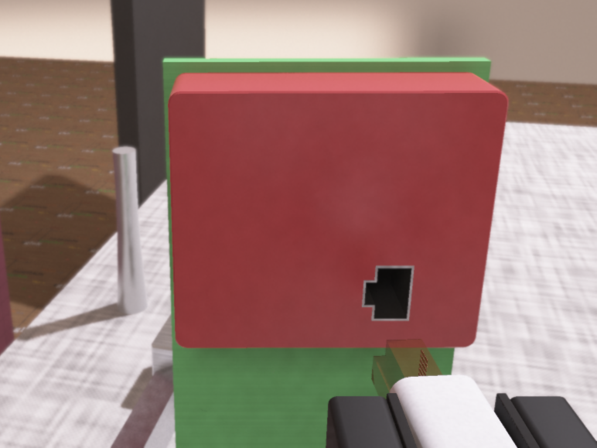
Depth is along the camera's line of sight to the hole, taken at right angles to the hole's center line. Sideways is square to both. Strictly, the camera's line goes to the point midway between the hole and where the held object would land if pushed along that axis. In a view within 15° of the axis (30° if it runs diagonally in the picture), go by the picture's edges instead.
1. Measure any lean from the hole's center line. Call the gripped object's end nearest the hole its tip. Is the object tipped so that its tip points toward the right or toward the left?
Its tip points toward the left.
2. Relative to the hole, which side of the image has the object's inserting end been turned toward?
Left
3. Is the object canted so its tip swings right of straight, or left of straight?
Left
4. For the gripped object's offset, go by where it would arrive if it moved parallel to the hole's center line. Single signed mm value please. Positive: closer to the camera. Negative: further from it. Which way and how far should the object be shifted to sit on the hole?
4.2
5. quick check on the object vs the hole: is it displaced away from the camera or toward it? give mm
away from the camera, 4.2 mm
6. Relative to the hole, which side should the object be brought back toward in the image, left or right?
Right
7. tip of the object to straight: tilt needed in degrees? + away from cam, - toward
+2°
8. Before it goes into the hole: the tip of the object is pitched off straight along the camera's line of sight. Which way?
Toward the lens
